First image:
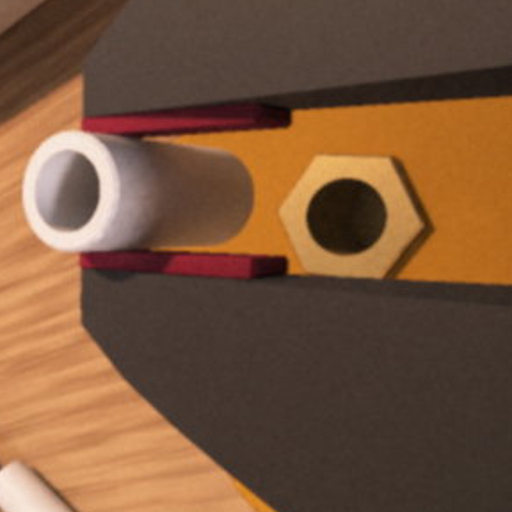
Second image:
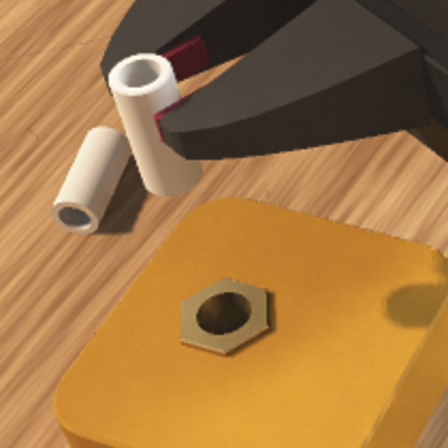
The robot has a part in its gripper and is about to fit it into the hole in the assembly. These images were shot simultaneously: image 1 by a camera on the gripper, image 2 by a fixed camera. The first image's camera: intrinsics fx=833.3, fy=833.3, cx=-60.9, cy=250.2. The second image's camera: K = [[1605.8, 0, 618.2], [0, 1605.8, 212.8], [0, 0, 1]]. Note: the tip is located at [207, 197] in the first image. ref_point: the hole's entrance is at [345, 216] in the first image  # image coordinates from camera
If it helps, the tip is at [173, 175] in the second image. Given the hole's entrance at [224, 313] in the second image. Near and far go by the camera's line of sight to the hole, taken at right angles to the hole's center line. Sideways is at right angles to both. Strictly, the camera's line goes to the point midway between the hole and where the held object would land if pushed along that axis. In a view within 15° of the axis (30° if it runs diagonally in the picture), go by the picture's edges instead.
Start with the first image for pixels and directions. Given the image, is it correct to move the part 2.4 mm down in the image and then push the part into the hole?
Yes. It's already straight, so go ahead.
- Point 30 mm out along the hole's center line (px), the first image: [249, 217]
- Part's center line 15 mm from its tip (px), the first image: [134, 194]
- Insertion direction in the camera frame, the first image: [0.73, -0.03, 0.68]
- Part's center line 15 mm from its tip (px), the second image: [154, 118]
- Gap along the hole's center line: 40.2 mm
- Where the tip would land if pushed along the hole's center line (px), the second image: [217, 307]
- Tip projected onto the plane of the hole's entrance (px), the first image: [344, 201]

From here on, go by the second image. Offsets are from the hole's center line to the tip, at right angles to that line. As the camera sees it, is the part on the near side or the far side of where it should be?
the far side

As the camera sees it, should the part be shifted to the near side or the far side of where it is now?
the near side
